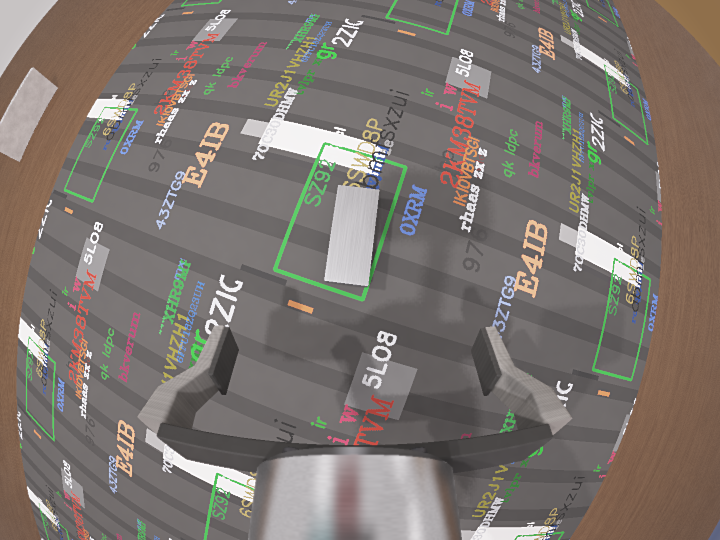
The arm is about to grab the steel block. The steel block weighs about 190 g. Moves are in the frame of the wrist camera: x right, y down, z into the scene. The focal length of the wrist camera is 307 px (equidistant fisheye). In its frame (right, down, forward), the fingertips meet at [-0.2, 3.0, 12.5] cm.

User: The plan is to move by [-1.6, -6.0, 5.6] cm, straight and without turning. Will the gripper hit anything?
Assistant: No.
